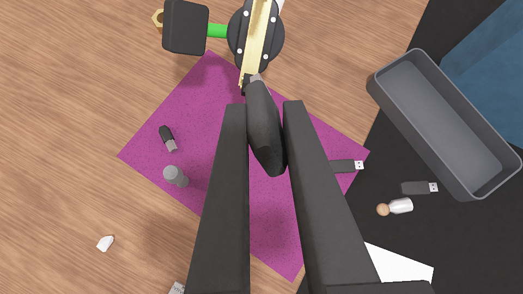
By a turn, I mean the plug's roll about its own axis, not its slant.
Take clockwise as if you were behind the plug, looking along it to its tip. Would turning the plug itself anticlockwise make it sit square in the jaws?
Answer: no
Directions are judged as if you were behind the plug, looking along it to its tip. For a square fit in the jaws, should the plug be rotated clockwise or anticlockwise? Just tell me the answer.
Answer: clockwise
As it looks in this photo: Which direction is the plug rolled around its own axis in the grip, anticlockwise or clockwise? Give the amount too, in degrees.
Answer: anticlockwise, 25°
